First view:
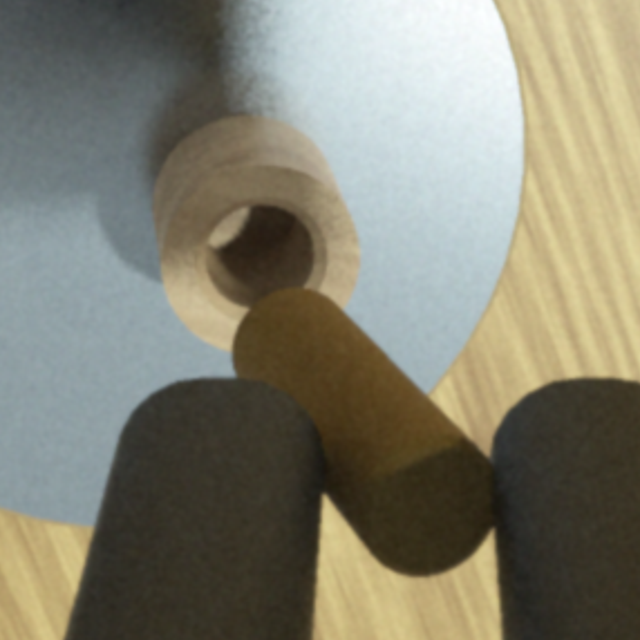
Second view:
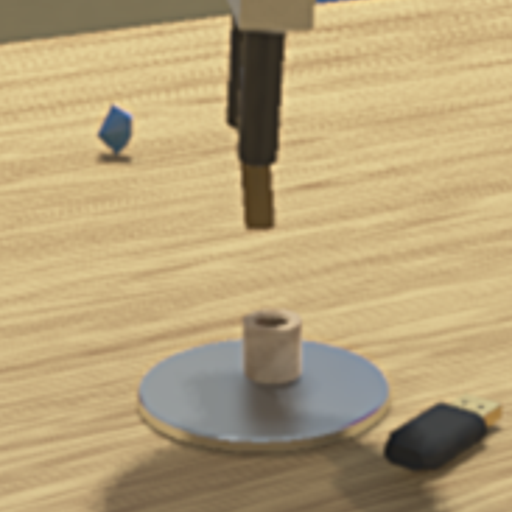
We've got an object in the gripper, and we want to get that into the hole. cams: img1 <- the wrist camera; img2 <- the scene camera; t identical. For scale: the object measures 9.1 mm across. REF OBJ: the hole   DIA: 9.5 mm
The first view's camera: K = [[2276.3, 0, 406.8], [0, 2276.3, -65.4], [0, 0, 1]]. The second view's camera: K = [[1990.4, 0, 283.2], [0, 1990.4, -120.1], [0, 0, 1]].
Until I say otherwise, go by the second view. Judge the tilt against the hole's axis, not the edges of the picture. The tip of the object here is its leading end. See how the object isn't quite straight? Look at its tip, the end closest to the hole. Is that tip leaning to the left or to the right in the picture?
Right
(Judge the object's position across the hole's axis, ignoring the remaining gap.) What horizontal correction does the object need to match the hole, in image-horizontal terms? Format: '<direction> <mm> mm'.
right 3.0 mm
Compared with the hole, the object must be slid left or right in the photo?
Right
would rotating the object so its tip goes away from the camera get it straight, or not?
yes
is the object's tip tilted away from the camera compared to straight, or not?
no
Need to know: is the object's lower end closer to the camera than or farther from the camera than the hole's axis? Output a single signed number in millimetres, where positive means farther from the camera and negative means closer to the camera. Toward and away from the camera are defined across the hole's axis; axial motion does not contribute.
-0.9
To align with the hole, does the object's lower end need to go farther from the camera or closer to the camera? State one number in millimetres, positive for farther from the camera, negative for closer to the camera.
+0.9
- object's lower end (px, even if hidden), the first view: [289, 345]
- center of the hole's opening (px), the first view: [261, 261]
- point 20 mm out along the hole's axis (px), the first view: [285, 347]
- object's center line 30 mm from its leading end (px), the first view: [422, 497]
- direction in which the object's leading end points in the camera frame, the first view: [-0.32, -0.14, 0.94]
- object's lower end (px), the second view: [260, 228]
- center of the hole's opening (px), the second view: [271, 319]
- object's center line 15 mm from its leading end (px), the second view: [256, 176]
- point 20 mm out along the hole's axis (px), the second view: [271, 253]
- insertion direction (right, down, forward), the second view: [0.01, 0.99, 0.15]
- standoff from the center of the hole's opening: 27.6 mm
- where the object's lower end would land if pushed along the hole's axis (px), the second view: [261, 320]
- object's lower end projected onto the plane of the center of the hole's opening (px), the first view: [255, 226]
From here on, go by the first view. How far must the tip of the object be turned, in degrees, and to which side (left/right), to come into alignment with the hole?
10 degrees, right
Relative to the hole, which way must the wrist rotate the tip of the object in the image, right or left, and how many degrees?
Right, 10 degrees
